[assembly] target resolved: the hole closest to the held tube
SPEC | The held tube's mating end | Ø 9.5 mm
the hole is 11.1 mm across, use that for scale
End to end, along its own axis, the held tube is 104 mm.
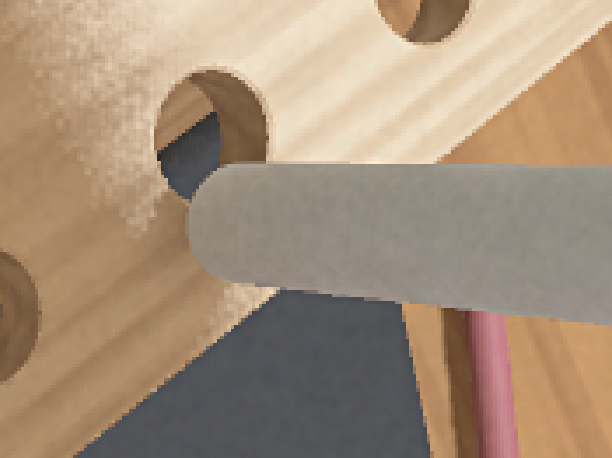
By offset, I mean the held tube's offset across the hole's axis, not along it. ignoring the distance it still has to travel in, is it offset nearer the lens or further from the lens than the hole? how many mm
nearer the lens, 1 mm
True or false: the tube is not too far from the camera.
True
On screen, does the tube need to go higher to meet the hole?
Yes
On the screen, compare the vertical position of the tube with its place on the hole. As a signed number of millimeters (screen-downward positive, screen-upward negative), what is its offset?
+7 mm
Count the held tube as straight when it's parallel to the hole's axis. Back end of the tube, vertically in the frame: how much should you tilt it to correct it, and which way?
2°, up
